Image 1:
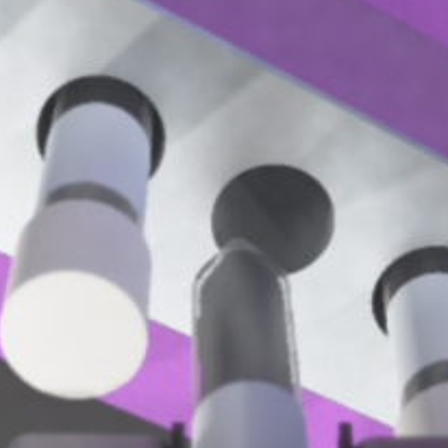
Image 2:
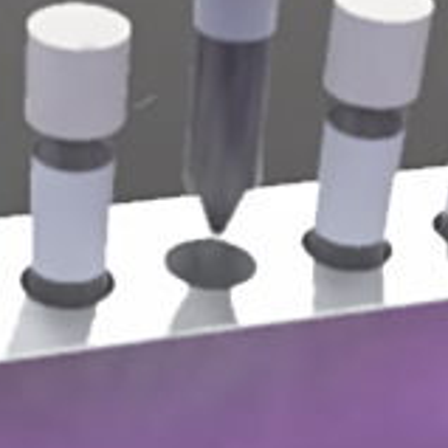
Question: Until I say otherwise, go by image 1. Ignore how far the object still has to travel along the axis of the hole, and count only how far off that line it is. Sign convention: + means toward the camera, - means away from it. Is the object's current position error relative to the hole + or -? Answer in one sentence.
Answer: The error is -.
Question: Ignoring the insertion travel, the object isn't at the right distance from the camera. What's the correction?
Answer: Bring it closer to the camera.
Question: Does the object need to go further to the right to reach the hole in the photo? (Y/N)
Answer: Y
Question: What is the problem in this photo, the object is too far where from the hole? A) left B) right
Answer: A
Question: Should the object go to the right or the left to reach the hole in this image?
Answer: The right
